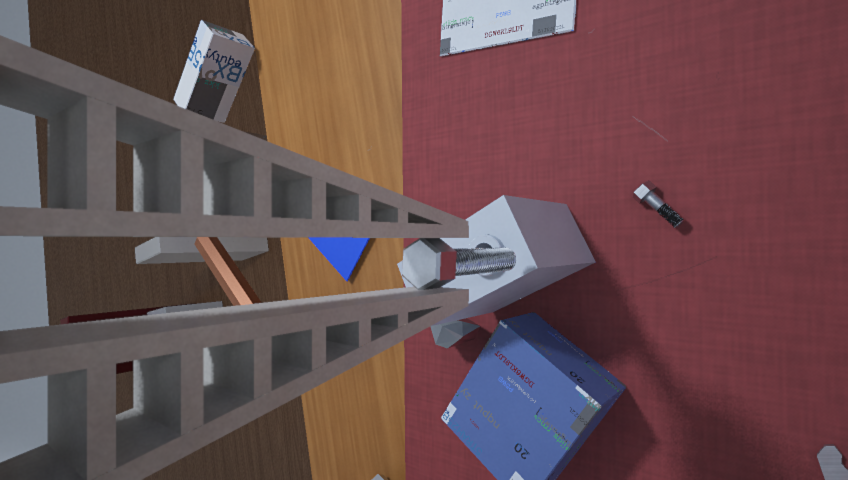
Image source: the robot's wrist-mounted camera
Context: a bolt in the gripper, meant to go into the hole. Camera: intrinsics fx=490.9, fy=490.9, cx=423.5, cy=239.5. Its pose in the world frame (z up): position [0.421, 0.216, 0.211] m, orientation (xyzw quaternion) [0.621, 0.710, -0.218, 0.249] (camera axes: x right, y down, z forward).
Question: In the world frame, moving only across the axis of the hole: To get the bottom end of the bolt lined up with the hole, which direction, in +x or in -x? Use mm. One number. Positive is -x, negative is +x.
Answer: -0.9

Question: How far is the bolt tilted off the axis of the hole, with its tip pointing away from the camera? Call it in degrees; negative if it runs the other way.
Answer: 0

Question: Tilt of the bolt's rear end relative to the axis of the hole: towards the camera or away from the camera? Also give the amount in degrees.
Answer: 0 degrees

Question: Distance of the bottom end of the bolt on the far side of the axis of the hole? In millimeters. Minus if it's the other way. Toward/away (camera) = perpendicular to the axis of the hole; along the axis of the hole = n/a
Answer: -13.1

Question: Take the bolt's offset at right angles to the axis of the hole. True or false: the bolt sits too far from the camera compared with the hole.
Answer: False

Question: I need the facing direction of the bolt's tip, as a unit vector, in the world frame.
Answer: [0.00, 0.00, -1.00]

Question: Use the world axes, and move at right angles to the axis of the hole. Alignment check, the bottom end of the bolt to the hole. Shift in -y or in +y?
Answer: -y

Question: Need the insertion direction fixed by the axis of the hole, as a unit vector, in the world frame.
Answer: [0.00, 0.00, -1.00]

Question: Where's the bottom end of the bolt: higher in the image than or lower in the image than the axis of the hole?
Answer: lower

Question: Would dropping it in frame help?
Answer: No

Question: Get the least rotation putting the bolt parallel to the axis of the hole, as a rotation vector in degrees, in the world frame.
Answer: [0, 0, 0]

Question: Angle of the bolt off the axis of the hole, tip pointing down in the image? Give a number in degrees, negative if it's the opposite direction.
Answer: 0
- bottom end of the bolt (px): (506, 259)
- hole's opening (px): (483, 255)
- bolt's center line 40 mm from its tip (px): (432, 263)
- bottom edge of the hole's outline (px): (484, 268)
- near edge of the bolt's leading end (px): (516, 258)
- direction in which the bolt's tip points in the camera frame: [0.62, 0.00, 0.78]
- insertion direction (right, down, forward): [0.62, 0.00, 0.78]
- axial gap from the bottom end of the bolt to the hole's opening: 7.5 mm
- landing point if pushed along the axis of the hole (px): (516, 258)
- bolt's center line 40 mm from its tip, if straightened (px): (432, 263)
